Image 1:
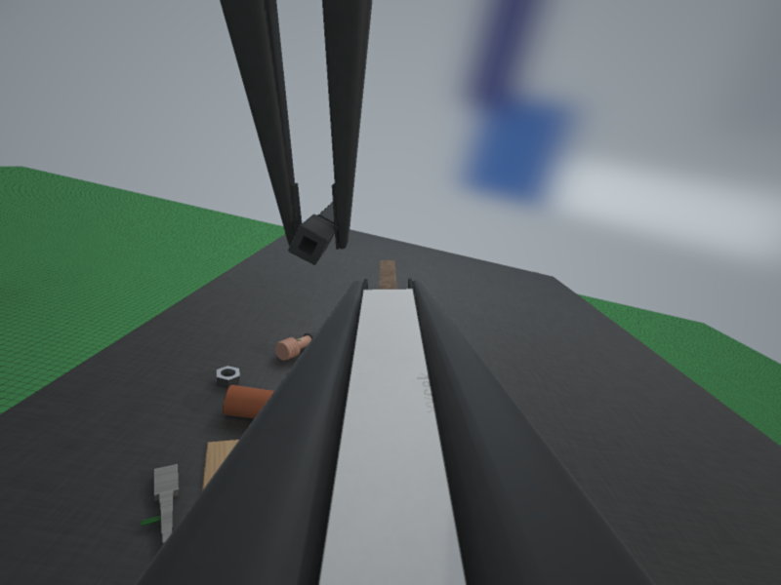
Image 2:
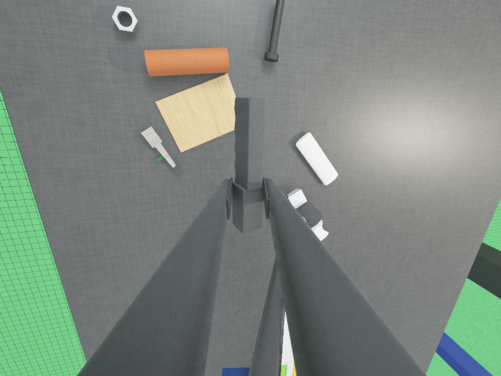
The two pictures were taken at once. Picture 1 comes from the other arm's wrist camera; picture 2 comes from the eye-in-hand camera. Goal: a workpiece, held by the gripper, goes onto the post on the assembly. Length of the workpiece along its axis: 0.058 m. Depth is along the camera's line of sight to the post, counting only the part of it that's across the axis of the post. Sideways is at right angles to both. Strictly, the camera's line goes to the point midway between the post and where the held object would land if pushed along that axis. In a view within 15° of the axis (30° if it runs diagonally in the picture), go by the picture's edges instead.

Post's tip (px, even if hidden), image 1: (387, 266)
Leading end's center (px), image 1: (307, 245)
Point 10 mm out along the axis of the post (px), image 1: (387, 258)
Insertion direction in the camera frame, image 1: [0.01, 0.38, -0.93]
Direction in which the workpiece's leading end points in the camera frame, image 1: [-0.02, 0.38, -0.92]
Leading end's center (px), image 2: (247, 226)
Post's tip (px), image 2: (300, 218)
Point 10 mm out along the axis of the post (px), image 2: (302, 200)
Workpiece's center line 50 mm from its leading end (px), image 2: (249, 119)
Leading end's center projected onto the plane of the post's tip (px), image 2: (247, 226)
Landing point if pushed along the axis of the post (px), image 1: (307, 246)

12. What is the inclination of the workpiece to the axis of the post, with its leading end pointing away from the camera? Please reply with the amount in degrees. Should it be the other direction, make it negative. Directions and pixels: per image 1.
1

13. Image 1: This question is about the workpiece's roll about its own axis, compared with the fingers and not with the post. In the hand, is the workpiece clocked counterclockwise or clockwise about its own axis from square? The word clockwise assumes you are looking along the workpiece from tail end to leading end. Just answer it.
Counterclockwise

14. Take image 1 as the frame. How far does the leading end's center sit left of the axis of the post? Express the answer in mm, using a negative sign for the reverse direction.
29

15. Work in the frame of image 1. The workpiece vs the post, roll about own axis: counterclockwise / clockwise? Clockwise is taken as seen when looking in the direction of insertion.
Counterclockwise

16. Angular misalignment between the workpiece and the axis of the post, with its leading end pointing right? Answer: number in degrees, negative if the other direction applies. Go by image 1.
-1
